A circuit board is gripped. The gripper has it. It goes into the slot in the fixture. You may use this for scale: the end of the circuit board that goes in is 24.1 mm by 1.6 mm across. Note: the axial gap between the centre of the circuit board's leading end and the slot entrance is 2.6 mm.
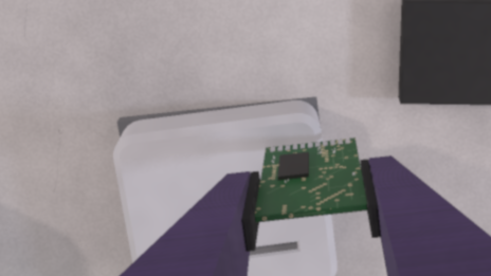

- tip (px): (310, 145)
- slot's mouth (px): (253, 252)
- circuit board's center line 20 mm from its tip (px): (310, 172)
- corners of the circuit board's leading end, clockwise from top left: (265, 147), (355, 137), (355, 142), (266, 152)
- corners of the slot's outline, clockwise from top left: (208, 254), (297, 242), (298, 249), (209, 261)
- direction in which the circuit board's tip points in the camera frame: [0.00, -0.22, 0.98]
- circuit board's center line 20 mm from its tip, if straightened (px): (315, 172)
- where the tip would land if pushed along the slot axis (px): (310, 141)
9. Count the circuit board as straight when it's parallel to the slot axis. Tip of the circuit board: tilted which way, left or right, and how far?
3.2° to the right
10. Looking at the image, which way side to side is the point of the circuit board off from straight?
Right
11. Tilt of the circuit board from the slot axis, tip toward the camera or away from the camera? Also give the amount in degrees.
away, 0.2°
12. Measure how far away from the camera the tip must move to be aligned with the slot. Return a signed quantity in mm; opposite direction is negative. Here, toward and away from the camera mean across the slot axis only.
+31
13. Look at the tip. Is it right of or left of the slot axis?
right
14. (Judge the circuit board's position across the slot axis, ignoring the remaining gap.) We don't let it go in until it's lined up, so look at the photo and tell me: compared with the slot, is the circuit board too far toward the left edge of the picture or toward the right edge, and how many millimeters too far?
Toward the right edge, 17 mm
